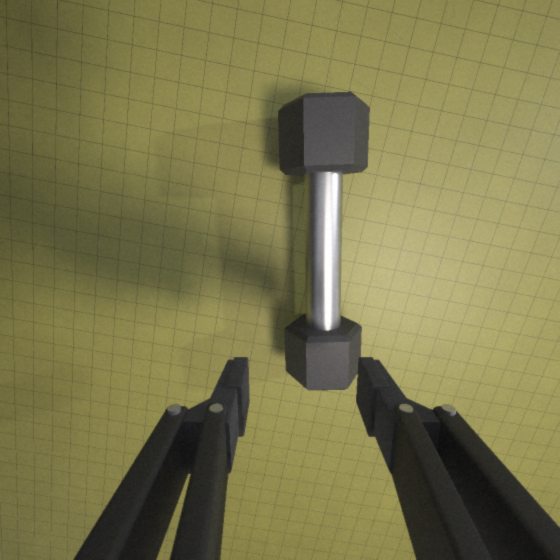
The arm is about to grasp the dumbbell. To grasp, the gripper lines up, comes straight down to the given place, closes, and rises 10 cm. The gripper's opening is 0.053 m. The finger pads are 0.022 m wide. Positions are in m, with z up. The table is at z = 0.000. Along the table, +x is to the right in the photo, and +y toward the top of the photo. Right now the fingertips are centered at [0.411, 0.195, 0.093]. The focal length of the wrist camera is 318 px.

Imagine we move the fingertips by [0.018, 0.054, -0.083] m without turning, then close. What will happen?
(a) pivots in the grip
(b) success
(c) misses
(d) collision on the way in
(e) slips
b

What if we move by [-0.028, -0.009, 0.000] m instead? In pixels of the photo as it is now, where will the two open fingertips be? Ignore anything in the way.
[193, 395] and [299, 395]

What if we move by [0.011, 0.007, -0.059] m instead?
[274, 320] and [354, 320]
